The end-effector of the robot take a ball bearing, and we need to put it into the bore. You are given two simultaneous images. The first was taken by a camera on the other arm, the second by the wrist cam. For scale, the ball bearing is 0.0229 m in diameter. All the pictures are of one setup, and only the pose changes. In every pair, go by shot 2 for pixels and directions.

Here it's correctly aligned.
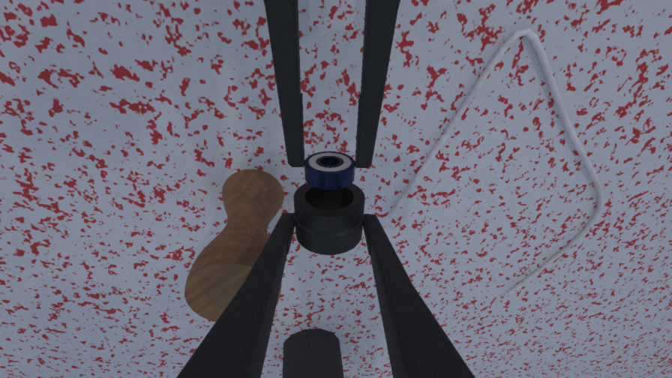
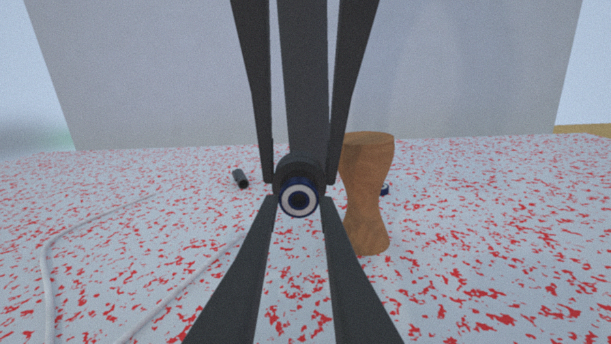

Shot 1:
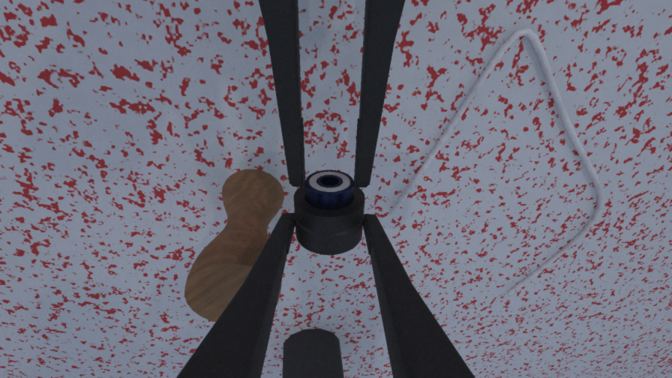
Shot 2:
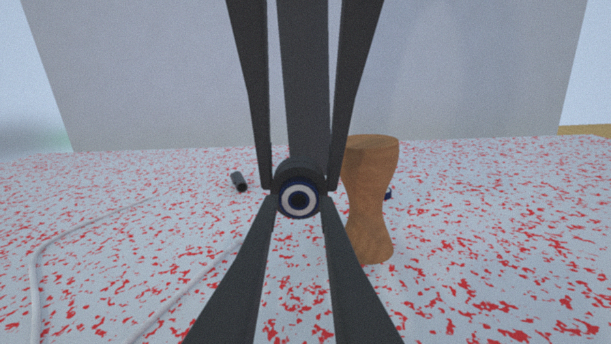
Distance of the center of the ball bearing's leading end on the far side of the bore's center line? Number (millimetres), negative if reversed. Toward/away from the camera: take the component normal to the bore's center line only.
0

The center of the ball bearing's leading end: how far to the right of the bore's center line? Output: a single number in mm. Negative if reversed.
0

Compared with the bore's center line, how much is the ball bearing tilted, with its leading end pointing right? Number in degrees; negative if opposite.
0.1

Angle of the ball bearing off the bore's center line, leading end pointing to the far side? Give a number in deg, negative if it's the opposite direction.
0.2
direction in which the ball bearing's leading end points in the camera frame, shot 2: [-0.01, -0.35, 0.94]
